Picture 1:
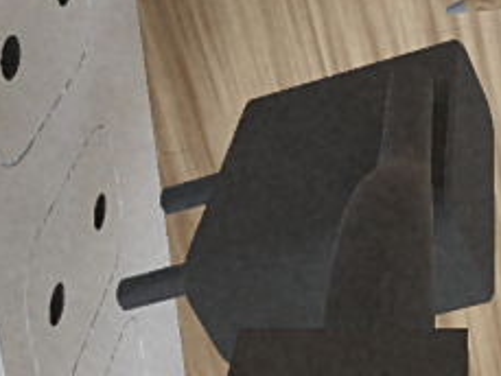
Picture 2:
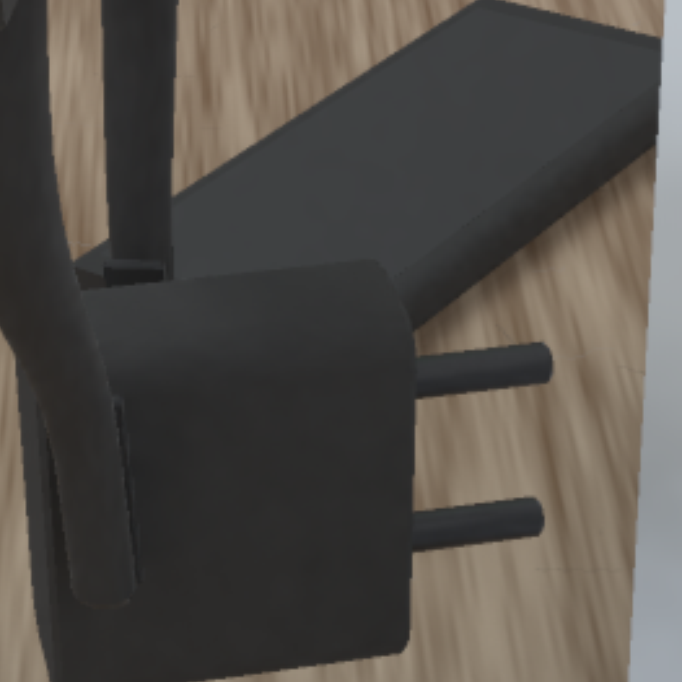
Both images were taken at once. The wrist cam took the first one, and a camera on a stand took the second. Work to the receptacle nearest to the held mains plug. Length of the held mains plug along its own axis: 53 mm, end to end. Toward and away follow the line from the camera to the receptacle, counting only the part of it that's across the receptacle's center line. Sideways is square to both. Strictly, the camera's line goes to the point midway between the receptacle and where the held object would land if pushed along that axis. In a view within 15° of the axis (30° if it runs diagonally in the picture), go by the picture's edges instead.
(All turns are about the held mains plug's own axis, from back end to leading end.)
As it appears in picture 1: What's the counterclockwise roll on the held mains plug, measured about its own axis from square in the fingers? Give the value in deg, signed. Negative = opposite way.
4

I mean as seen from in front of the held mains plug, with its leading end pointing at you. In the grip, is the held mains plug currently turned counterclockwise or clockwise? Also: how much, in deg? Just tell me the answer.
4° clockwise

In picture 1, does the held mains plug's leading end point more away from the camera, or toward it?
Away

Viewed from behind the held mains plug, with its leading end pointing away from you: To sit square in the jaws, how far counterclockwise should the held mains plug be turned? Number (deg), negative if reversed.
-4

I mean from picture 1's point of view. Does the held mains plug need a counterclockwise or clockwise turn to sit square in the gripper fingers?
Clockwise
